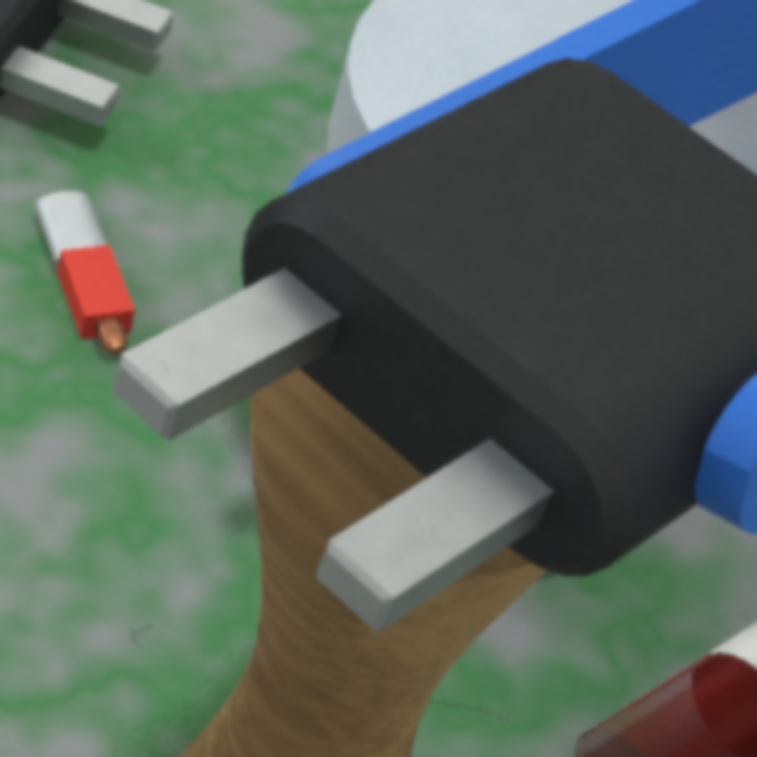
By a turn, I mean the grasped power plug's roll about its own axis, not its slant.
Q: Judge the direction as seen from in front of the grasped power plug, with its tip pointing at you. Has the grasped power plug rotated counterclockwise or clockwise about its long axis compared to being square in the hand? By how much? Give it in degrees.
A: 13° clockwise

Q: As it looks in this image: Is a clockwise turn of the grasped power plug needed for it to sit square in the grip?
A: No

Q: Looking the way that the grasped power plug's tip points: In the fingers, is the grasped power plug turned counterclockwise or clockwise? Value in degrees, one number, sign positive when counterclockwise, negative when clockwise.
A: 13

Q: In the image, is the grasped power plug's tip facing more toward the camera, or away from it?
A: Toward

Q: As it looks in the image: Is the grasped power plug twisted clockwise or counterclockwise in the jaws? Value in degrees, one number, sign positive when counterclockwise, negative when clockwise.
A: -13
